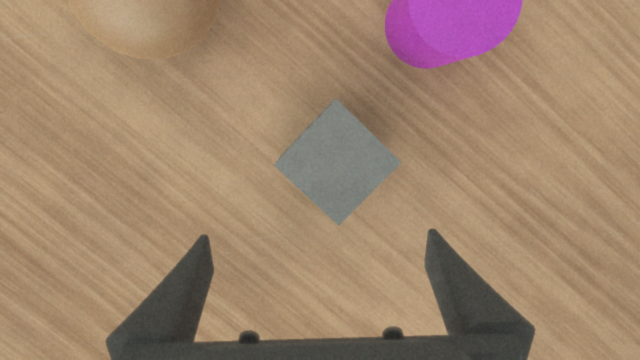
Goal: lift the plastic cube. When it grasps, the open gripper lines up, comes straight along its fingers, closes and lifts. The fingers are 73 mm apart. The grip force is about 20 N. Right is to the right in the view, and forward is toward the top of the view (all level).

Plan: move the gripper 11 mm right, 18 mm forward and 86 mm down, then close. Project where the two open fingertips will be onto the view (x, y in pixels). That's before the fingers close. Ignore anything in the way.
[268, 166] and [409, 162]

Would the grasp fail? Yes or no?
No

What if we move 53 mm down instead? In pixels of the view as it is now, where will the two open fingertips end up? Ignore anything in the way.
[237, 215] and [398, 211]

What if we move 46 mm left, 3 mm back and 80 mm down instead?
[155, 208] and [299, 204]
